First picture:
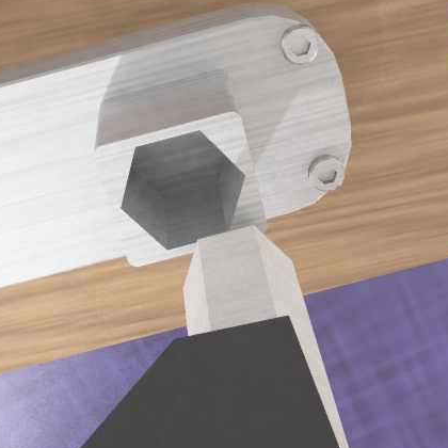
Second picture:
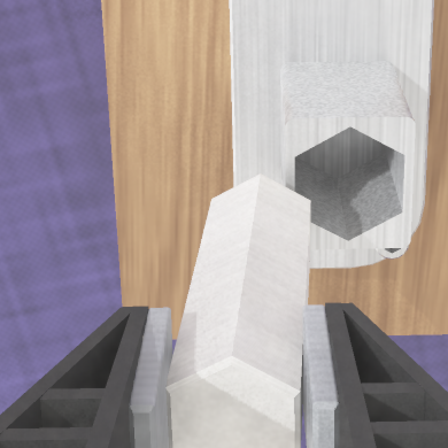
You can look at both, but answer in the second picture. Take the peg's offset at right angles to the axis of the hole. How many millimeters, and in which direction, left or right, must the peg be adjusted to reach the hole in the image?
12.8 mm, right
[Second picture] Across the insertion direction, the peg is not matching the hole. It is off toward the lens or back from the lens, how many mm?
Back from the lens, 3.1 mm.
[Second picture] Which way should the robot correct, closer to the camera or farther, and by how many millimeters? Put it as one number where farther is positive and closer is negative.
-3.1 mm
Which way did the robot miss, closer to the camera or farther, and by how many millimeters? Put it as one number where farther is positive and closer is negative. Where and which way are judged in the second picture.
+3.1 mm
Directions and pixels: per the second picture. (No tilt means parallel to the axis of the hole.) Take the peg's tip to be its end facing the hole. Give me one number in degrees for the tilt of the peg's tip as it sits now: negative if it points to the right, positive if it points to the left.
-4°
